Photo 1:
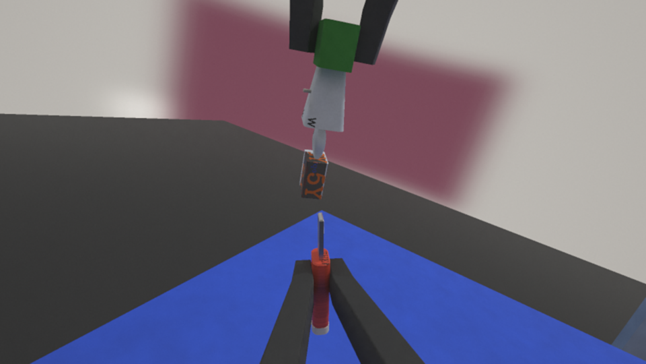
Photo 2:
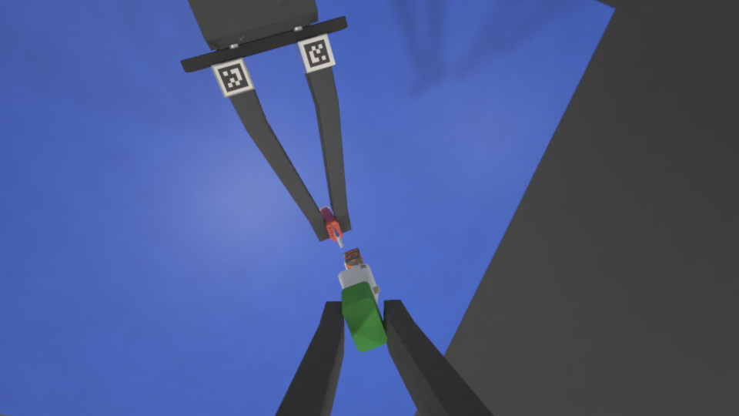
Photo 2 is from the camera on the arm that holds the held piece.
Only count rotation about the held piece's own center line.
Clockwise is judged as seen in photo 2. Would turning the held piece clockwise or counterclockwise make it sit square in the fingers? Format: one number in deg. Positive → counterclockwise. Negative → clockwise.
-21

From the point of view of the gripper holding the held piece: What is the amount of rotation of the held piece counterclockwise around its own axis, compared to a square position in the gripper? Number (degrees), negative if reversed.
21

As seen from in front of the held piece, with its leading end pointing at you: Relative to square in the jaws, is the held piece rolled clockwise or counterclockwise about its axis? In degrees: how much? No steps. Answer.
21 deg clockwise
